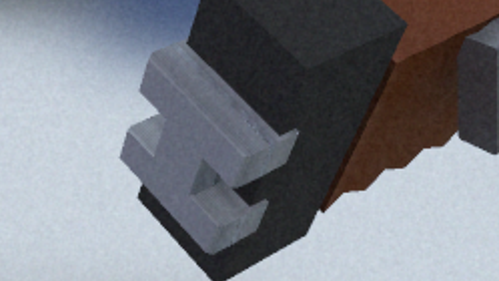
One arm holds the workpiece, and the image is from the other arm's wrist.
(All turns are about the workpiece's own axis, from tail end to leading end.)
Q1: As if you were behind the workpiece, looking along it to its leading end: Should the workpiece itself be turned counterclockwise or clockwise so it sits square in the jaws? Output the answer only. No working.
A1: Clockwise

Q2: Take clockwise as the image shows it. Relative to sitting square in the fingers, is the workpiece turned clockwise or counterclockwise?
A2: Clockwise

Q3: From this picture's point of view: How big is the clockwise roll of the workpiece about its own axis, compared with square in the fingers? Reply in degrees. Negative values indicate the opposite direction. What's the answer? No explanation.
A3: 26
